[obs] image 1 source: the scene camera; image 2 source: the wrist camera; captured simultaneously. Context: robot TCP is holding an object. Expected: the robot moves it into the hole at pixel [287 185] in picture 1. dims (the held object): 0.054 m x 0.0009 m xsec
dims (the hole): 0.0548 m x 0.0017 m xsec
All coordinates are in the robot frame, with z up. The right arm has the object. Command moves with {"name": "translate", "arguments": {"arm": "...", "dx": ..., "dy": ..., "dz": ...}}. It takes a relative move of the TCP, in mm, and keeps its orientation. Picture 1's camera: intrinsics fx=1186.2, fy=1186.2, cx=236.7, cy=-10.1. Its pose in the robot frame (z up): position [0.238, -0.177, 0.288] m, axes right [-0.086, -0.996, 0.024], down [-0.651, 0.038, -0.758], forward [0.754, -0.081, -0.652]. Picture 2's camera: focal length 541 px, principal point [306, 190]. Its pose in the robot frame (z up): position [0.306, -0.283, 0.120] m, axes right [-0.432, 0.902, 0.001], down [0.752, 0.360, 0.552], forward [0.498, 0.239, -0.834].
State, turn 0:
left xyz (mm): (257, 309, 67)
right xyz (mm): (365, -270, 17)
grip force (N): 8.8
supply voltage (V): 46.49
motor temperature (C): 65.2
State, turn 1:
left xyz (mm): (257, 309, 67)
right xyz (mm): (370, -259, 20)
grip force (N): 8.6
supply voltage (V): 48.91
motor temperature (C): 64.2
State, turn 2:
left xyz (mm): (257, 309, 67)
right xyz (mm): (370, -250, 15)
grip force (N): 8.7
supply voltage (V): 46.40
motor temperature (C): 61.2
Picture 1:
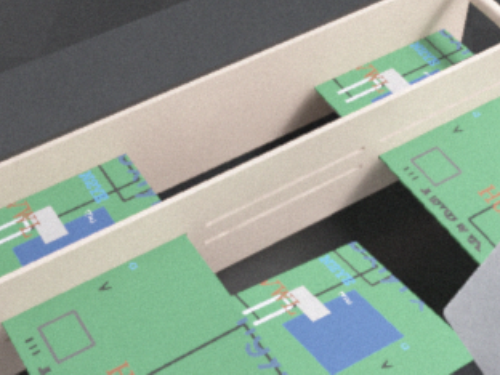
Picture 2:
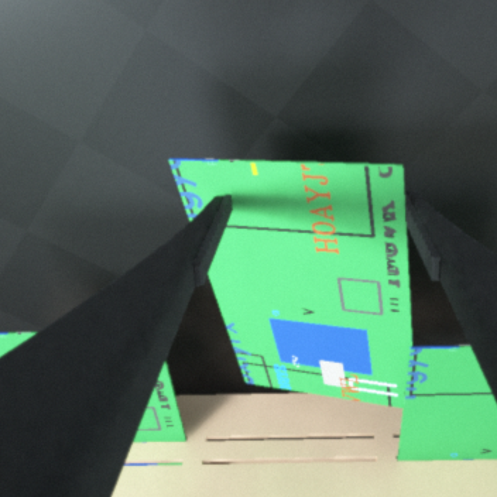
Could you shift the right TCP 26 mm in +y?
{"name": "translate", "arguments": {"arm": "right", "dx": 0, "dy": 26, "dz": 0}}
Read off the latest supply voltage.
46.40 V
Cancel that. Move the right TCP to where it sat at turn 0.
{"name": "translate", "arguments": {"arm": "right", "dx": -5, "dy": -20, "dz": 2}}
